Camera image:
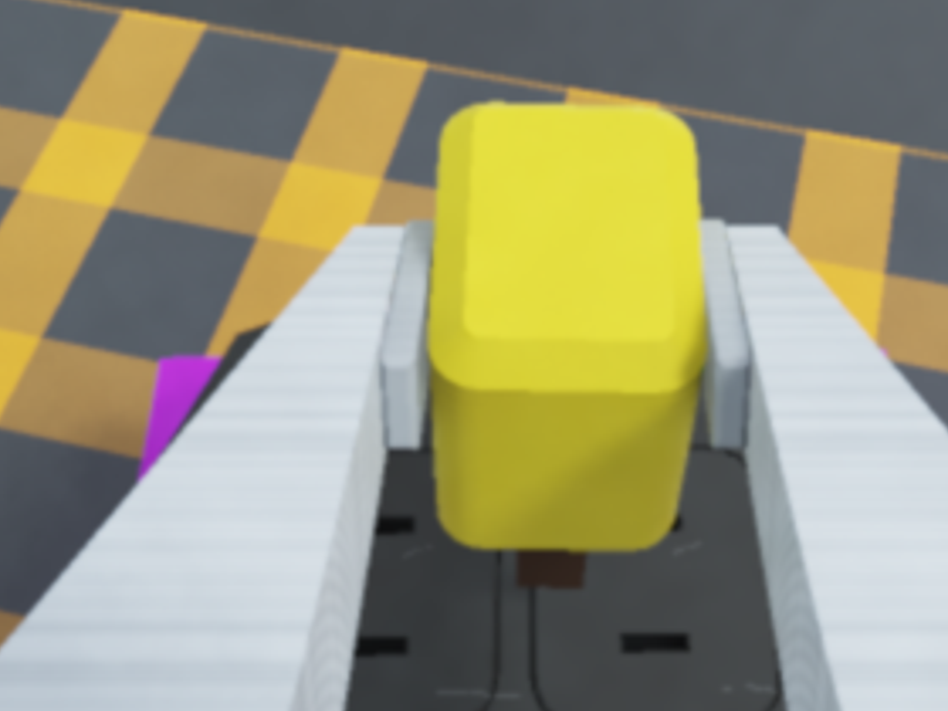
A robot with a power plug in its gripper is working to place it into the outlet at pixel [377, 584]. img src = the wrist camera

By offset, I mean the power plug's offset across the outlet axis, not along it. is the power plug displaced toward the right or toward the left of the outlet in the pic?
toward the right

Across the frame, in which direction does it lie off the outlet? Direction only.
right

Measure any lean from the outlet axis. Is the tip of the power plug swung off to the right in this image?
No.

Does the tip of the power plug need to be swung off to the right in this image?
Yes.
